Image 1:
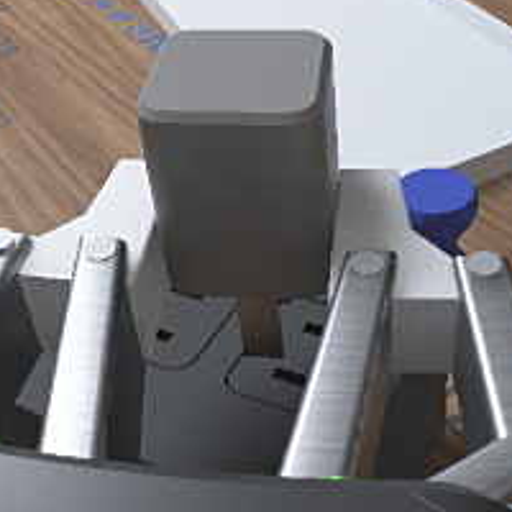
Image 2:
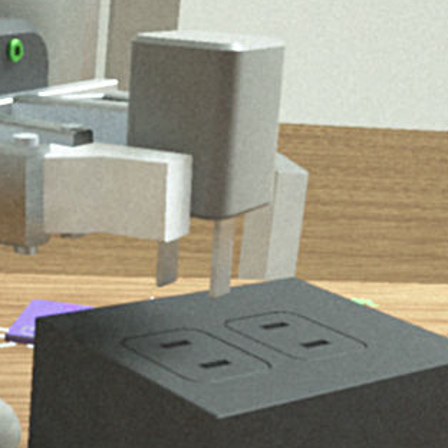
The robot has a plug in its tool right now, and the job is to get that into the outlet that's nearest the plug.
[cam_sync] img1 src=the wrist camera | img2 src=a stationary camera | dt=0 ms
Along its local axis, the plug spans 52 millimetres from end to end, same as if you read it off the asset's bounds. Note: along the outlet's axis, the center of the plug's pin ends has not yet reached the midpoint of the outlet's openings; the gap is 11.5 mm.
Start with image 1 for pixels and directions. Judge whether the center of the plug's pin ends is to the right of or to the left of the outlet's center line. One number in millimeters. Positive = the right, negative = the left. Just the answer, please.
-6.1
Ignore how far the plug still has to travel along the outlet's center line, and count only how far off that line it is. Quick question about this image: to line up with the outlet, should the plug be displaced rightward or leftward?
It should be displaced rightward.
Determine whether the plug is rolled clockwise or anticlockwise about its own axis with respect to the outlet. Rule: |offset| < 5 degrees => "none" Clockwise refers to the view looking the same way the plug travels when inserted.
Anticlockwise
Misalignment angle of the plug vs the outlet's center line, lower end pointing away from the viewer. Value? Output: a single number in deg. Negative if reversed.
+2
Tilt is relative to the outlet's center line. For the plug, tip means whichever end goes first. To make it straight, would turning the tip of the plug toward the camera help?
Yes
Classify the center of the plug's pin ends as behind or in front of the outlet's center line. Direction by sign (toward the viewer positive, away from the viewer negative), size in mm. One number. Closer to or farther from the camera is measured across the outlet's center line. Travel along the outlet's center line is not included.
+4.0
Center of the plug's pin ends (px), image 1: (269, 328)
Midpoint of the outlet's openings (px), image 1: (308, 354)
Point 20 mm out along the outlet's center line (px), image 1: (299, 272)
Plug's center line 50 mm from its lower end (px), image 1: (237, 77)
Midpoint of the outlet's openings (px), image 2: (195, 354)
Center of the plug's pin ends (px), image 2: (192, 290)
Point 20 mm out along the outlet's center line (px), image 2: (205, 261)
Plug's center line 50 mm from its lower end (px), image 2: (209, 44)
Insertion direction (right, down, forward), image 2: [-0.08, 0.94, 0.34]
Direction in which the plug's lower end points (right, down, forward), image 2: [-0.04, 0.94, 0.32]
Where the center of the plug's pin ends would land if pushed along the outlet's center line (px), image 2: (186, 341)
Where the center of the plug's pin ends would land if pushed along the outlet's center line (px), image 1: (275, 373)
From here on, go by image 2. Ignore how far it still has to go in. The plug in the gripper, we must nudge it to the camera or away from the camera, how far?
To the camera, 7.0 mm.
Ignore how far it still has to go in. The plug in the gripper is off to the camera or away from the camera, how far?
Away from the camera, 7.0 mm.
